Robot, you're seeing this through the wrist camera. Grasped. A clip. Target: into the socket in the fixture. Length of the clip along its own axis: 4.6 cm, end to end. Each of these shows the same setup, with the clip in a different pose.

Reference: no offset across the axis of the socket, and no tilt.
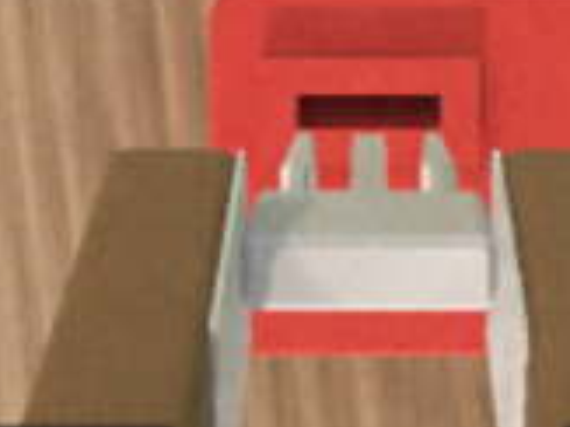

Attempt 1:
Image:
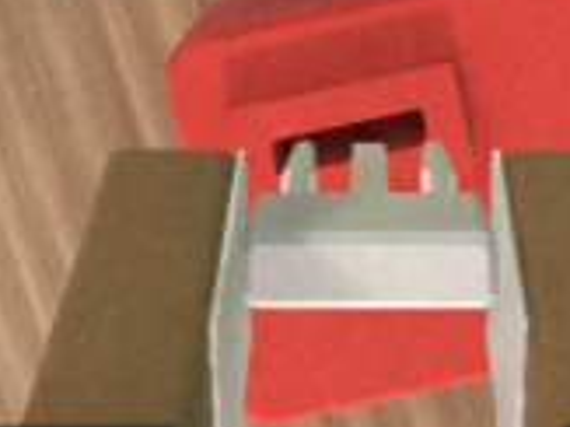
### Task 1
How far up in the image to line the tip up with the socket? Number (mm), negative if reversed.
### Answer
-0.5
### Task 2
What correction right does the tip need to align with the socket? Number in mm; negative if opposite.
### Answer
-2.7
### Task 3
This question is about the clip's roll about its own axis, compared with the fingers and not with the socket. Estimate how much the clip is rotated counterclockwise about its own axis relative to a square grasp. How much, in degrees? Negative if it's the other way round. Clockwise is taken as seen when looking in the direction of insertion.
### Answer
0

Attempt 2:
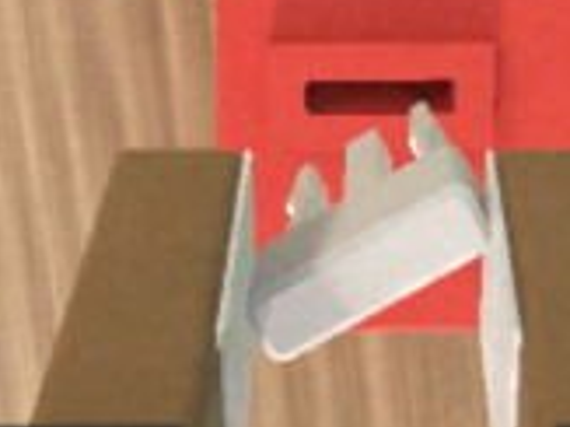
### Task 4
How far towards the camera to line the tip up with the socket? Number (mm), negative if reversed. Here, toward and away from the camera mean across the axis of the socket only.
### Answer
1.2
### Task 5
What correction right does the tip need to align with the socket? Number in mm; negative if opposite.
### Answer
1.9
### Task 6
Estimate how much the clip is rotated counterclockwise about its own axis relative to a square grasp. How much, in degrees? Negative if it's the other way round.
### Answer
29

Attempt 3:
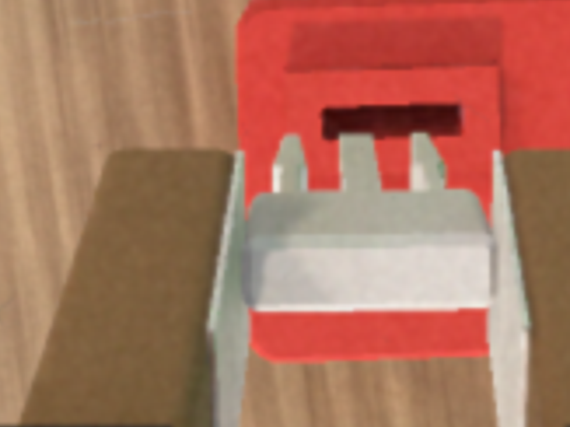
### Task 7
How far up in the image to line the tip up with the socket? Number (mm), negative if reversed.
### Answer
-3.0
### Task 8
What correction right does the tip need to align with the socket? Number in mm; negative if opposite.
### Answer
5.3
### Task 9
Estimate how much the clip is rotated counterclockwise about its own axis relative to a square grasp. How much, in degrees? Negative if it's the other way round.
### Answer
0

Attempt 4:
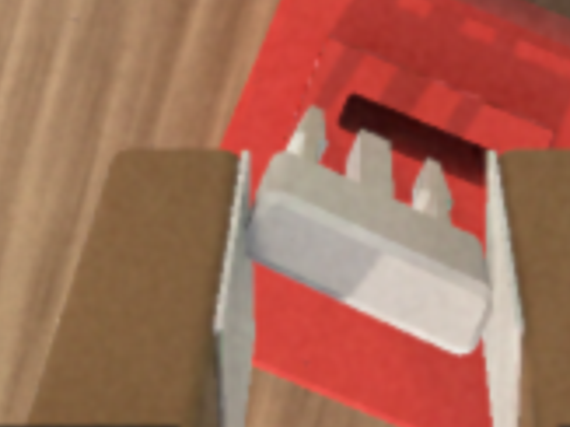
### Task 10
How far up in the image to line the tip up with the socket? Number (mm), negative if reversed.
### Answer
0.8
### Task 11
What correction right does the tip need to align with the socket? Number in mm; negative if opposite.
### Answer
6.5
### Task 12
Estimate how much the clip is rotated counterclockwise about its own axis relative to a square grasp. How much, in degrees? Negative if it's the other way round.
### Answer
-24

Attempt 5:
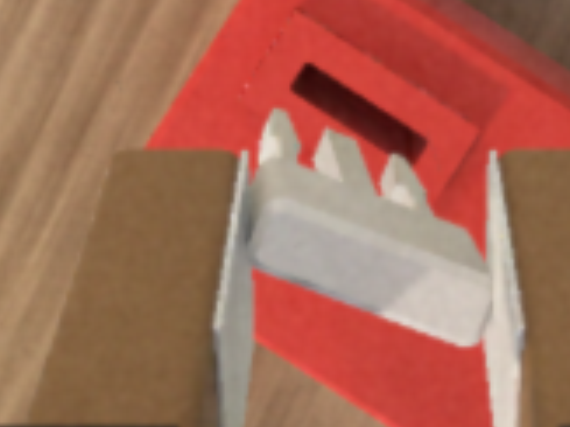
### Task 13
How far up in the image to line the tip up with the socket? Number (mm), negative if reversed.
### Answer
-0.8
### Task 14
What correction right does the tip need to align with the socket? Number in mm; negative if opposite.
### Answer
3.1
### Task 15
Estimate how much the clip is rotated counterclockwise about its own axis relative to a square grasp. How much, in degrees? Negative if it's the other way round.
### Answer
-23

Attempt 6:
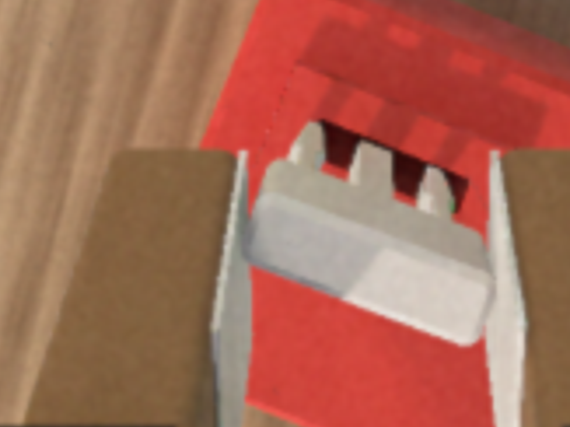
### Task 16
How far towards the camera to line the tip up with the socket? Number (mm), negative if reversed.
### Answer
-0.8
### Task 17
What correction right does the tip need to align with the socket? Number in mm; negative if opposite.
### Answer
2.3
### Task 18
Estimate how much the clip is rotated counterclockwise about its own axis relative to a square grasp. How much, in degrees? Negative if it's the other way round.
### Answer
-20

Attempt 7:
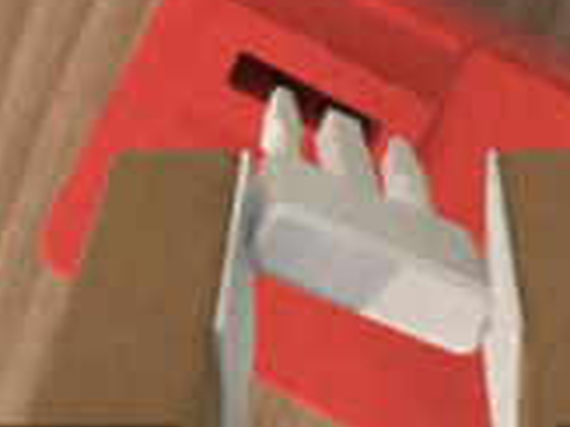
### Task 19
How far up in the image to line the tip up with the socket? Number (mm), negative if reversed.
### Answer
2.1
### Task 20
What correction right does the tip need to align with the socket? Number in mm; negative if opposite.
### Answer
-4.5
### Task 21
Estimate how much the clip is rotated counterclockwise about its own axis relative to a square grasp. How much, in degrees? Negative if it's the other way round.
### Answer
-25
